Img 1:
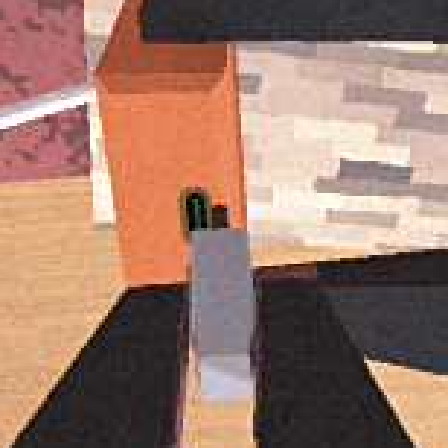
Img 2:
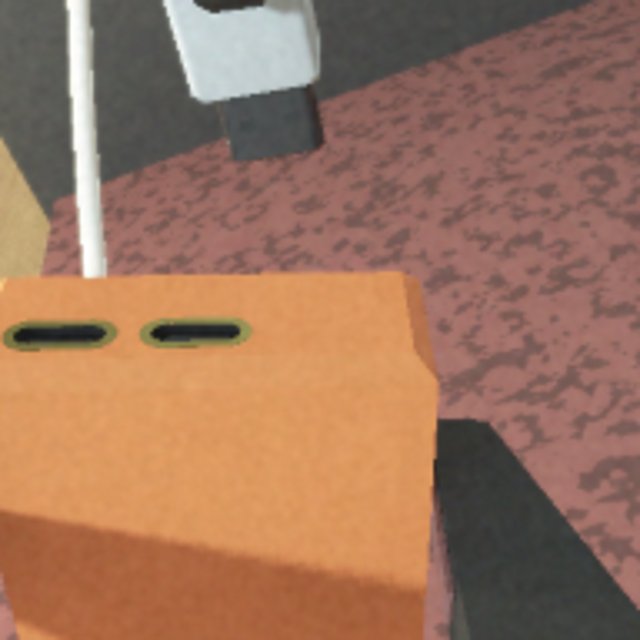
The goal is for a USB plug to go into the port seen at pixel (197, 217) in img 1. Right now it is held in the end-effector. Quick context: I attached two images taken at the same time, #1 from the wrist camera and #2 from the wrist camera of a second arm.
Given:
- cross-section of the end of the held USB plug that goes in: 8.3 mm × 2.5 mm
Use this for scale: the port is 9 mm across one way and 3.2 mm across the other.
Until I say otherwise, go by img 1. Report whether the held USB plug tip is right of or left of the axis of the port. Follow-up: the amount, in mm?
3.7 mm right
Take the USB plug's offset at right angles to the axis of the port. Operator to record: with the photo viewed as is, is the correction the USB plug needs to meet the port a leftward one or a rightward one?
Leftward
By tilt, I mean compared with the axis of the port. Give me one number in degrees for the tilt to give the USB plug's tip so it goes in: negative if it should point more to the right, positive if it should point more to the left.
-4°
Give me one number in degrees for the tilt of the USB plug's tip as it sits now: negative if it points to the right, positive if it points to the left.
+4°
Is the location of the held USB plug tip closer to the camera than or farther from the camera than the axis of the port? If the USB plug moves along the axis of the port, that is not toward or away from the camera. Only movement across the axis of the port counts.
Closer
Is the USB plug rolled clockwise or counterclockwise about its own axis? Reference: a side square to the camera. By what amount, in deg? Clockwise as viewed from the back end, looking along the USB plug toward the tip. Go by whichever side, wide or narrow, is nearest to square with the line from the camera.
1° counterclockwise
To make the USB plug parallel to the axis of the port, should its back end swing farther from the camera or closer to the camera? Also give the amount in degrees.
11° closer
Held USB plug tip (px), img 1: x=220, y=225
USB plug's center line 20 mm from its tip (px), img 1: x=223, y=320
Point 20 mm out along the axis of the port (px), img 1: x=190, y=276
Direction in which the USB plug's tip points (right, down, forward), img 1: [-0.18, -0.67, 0.72]
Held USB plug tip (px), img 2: x=279, y=151
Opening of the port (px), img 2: x=196, y=332
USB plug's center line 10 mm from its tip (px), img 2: x=250, y=37
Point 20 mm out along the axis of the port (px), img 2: x=176, y=143
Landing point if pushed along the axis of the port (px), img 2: x=288, y=359
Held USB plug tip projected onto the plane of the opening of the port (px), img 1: x=224, y=165
